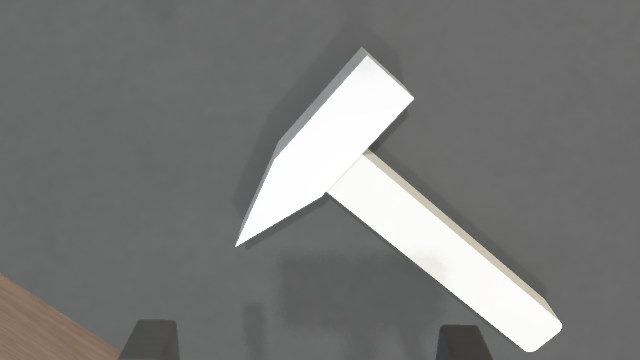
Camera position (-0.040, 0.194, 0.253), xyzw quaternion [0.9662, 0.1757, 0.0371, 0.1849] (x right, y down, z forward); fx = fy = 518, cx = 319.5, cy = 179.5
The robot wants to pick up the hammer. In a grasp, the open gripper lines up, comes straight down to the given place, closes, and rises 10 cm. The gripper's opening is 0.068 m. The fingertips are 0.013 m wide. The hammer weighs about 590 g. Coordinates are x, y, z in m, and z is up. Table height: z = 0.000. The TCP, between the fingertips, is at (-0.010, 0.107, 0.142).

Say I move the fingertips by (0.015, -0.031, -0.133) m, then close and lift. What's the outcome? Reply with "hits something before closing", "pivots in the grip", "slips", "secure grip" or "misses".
hits something before closing

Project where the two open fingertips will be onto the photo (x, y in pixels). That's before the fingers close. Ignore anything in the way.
(252, 229) and (381, 231)

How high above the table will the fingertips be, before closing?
0.010 m

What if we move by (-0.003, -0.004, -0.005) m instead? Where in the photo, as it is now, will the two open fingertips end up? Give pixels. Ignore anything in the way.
(170, 340) and (418, 344)
